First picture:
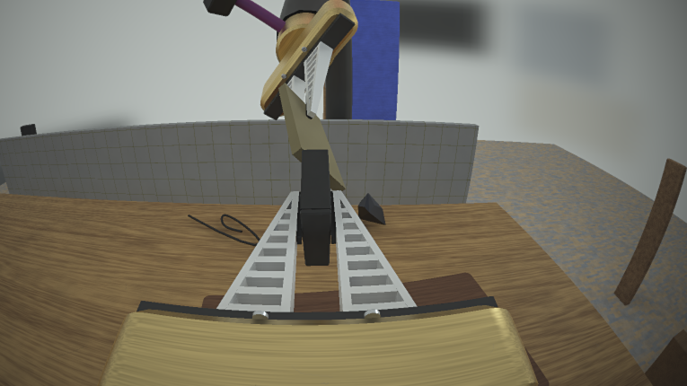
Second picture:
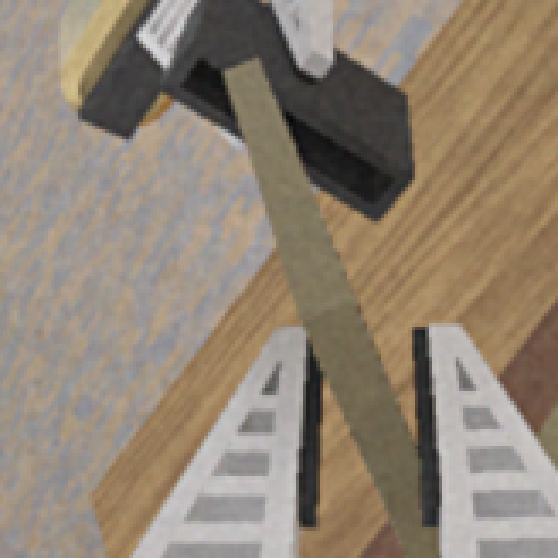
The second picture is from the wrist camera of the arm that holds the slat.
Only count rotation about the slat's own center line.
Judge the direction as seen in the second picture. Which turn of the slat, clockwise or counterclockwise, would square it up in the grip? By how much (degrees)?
18° clockwise

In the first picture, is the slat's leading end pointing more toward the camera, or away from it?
Toward
